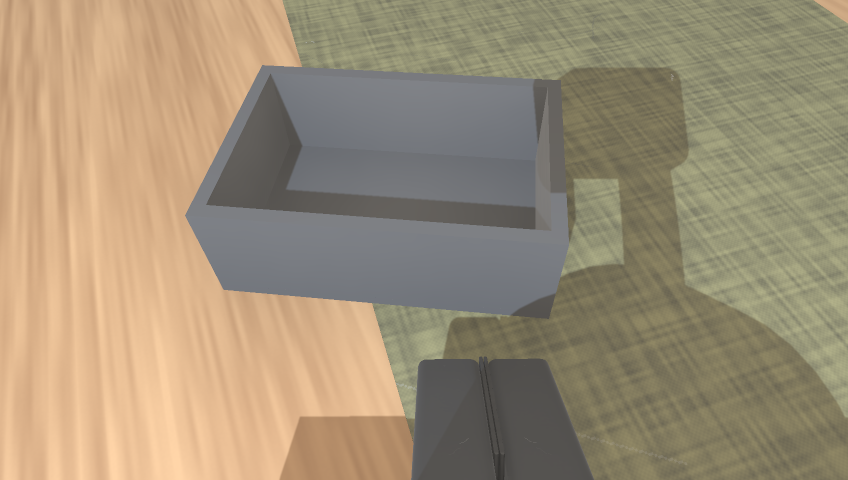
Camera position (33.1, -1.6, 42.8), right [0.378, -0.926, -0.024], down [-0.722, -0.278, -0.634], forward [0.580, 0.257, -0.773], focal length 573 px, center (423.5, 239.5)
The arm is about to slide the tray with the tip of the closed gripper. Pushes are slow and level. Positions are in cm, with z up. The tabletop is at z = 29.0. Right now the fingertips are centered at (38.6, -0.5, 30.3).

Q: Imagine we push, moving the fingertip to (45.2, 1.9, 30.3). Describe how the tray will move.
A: It slides, and turns counterclockwise by about 35° (seen from above).

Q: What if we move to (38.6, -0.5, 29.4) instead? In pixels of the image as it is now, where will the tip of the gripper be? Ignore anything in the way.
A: (480, 416)

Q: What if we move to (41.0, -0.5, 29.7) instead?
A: (510, 329)
